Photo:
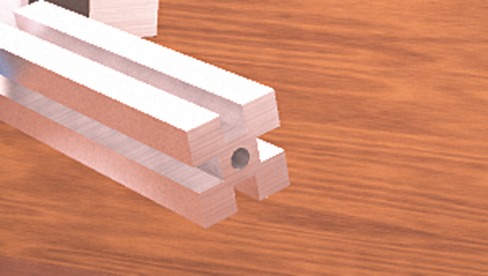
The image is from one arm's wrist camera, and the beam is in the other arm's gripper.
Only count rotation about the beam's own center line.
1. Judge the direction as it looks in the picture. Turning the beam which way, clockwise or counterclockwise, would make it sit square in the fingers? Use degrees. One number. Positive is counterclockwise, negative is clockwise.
-16.6

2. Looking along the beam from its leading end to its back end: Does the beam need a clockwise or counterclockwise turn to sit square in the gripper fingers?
Clockwise
